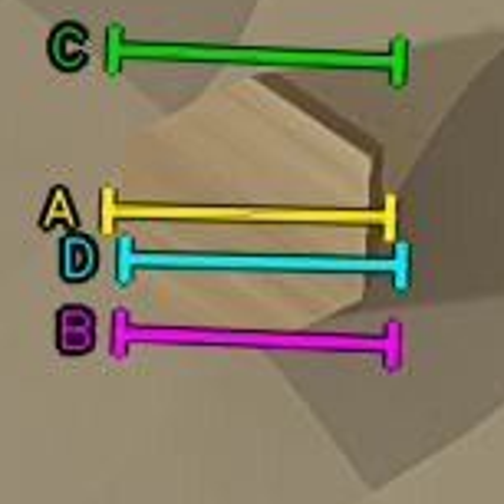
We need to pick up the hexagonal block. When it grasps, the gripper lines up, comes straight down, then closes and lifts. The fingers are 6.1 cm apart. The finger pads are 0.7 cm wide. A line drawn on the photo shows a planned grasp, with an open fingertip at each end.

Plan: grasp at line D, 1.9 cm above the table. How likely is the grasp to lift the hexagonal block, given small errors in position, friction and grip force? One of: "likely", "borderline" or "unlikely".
likely
